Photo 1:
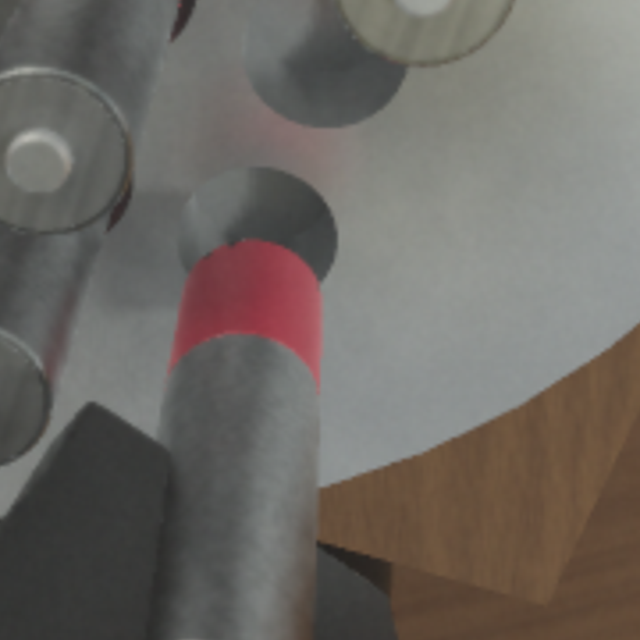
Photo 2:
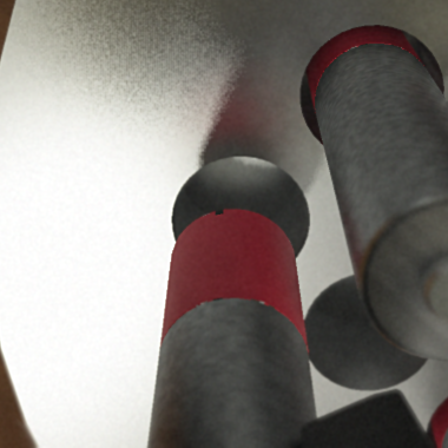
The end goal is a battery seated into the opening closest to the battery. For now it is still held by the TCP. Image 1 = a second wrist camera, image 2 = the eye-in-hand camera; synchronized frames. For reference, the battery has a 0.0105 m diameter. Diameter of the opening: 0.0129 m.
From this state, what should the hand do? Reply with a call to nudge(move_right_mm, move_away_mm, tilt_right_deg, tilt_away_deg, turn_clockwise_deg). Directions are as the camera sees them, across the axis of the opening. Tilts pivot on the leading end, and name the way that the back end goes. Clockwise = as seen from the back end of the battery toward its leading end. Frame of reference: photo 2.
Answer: nudge(0.7, 0.3, 0, 0, 0)
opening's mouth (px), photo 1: (257, 240)
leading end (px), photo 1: (252, 300)
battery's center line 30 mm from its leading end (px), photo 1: (225, 555)
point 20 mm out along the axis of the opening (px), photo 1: (244, 374)
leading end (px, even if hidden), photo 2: (232, 264)
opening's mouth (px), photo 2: (240, 221)
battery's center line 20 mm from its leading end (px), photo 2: (233, 425)
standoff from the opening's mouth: 8 mm
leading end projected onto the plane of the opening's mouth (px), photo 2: (233, 218)
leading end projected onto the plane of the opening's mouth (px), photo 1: (257, 248)
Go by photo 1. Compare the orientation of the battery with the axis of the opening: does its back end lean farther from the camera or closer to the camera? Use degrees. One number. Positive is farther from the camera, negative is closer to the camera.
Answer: 0
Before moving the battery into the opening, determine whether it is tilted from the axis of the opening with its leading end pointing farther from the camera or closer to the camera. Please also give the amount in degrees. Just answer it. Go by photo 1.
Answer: 0 degrees
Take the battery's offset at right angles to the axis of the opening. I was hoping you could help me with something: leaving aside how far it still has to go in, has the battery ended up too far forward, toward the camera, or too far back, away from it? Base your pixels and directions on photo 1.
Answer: back
